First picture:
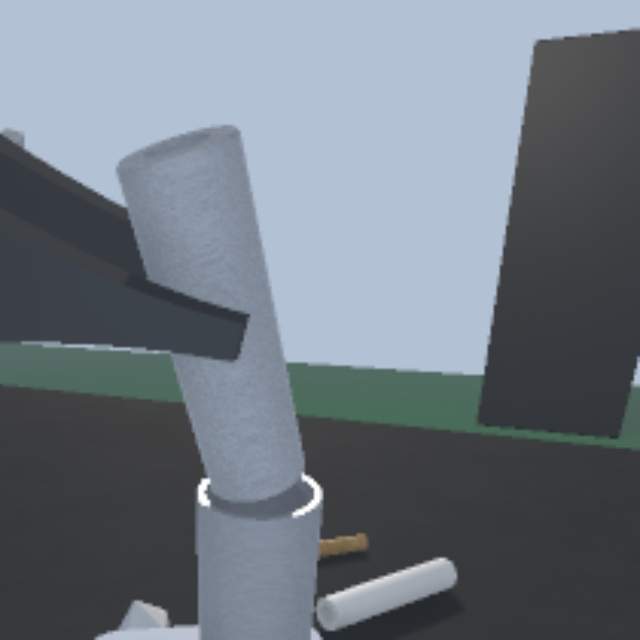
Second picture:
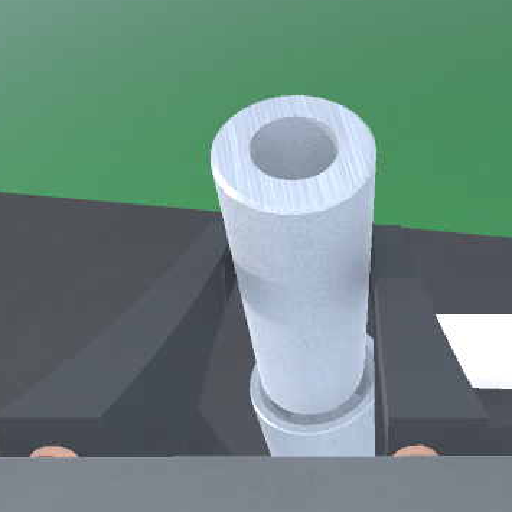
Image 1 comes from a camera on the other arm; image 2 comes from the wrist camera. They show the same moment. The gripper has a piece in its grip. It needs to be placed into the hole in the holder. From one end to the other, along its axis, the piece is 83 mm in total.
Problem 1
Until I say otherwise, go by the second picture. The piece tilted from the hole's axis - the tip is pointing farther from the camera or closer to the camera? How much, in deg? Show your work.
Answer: If it were straight, the piece would be seen about 40° from end-on
It's seen about 25° from end-on
Its back end leans 40 - 25 = 15° closer to the camera, so its tip points farther from the camera
Answer: farther, 15 degrees

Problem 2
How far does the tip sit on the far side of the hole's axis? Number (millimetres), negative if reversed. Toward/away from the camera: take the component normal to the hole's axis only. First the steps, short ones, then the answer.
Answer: The second picture: tip at [312, 363], hole at [317, 372]
The first picture: tip at [257, 473], hole at [259, 491]
Let g be the gap along the axis, d the offset away from the second picture's camera, and s the offset to the right in the second picture
s ≈ -0.7 mm
In the second picture it looks 2.7 mm out along the axis: 0.63 g + 0.78 d = 2.7
In the first picture it looks 5.0 mm out along the axis: 0.9 g + 0.09 d - 0.42 s = 5.0
Solving: g = 5.3 mm, d = -0.8 mm
Answer: -0.8

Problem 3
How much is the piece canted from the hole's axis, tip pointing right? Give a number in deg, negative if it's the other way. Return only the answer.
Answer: -4

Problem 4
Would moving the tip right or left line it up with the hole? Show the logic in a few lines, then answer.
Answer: Tip at [312, 363], hole at [317, 372]
Gap along the axis ≈ 5.3 mm
Pushed straight in, it lands at [315, 375]
Its miss has a component of 2.7 px left
Scale that way ≈ 3.74 px/mm
Offset = 2.7 / 3.74 = 0.7 mm
Answer: right
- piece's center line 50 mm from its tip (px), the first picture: [214, 299]
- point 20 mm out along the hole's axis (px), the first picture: [261, 424]
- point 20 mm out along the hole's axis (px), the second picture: [305, 323]
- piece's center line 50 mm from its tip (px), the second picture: [303, 257]
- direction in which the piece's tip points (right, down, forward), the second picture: [-0.07, 0.65, 0.76]
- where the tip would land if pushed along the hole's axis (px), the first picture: [256, 490]
